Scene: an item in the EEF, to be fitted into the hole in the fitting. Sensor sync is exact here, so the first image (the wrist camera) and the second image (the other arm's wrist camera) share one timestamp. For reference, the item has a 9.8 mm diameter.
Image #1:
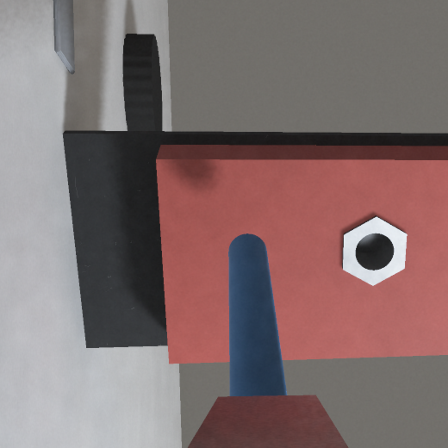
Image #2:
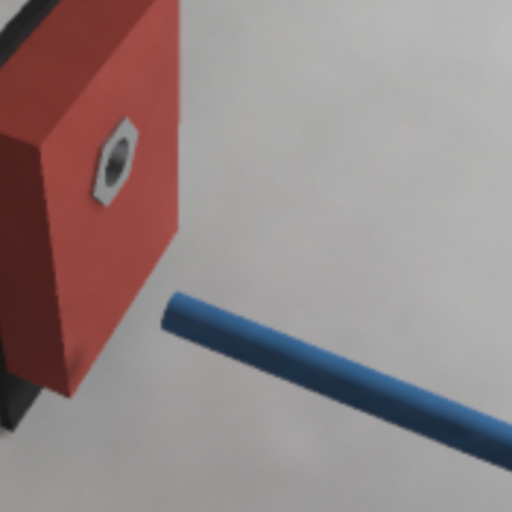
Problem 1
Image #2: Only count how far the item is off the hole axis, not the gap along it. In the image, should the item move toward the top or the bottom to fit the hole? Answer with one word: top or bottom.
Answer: top
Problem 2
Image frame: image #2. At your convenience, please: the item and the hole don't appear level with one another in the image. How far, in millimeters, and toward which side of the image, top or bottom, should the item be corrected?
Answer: Toward the top, 27 mm
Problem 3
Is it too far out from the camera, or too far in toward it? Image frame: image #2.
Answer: Too far out from the camera, 25 mm.
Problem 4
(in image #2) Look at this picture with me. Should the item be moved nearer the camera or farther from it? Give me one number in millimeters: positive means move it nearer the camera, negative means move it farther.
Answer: +25 mm
